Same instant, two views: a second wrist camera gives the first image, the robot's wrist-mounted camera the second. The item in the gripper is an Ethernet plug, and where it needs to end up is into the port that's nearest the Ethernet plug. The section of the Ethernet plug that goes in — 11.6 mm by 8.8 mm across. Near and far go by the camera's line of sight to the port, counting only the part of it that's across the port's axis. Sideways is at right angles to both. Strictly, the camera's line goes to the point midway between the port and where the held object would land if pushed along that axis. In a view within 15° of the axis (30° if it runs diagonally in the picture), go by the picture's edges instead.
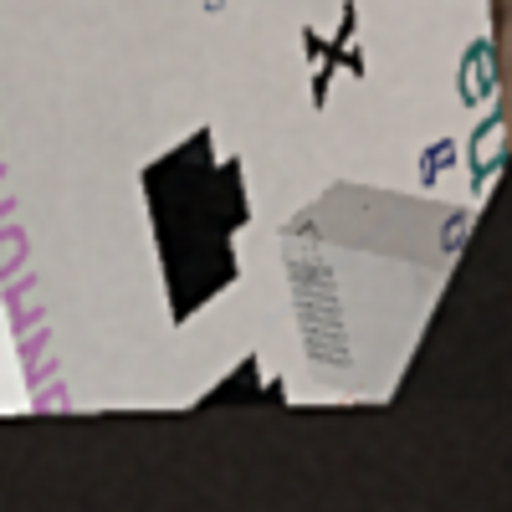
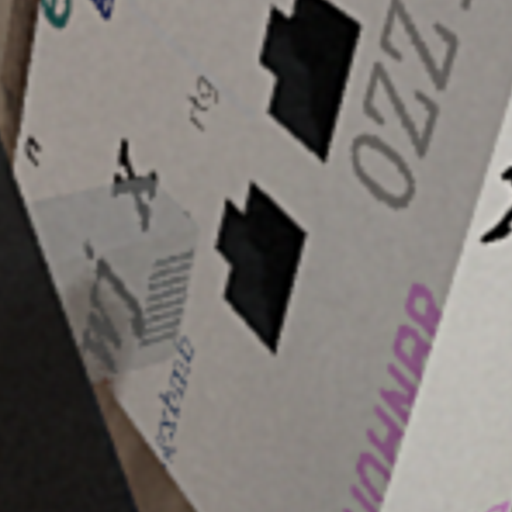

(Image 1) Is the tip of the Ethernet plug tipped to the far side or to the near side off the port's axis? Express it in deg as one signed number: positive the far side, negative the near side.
1
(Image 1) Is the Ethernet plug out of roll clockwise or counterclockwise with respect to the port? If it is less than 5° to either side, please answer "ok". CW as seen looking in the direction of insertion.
ok
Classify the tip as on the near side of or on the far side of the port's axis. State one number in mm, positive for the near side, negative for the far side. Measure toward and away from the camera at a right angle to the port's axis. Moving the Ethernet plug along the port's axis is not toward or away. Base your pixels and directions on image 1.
-1.8
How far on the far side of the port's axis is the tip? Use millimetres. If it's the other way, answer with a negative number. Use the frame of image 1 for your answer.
1.8
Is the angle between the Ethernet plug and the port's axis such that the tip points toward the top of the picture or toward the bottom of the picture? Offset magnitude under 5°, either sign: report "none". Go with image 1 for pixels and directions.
none
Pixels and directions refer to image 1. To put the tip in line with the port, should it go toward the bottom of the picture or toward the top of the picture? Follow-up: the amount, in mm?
Up, 1.6 mm
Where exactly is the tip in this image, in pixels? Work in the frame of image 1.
(321, 280)
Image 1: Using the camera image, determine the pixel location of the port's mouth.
(191, 226)
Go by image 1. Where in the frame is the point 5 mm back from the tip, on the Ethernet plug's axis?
(384, 295)
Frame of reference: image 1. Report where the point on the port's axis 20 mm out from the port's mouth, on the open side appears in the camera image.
(446, 282)
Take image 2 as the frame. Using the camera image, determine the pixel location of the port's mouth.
(262, 267)
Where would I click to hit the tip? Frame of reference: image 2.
(164, 264)
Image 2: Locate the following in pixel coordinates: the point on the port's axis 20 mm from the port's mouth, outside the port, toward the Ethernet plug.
(46, 323)
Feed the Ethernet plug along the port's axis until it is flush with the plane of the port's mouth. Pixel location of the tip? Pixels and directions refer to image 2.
(265, 239)
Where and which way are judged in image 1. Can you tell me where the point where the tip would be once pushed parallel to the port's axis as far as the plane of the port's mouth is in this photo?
(202, 253)
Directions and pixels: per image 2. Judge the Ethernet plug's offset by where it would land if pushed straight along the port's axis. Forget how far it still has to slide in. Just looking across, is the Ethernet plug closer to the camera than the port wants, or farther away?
closer
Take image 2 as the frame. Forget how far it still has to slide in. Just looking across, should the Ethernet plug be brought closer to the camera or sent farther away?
farther away
